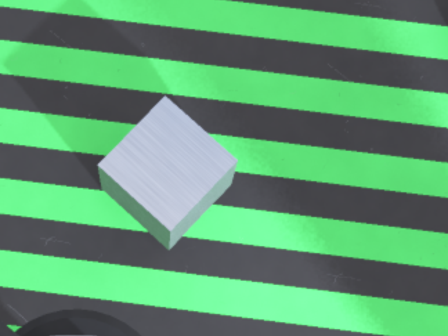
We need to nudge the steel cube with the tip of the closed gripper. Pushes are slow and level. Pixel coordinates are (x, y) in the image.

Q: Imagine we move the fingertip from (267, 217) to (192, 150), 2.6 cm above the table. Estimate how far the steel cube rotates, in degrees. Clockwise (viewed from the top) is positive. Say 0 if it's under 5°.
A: -23
